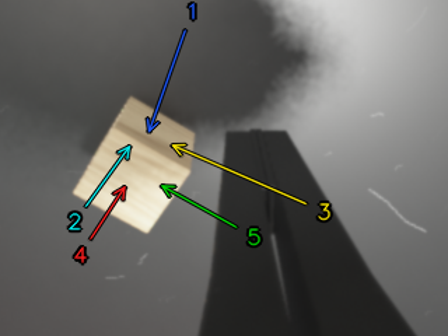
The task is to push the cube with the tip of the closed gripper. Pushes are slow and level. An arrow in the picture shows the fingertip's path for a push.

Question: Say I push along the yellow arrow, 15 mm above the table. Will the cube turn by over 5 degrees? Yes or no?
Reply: Yes
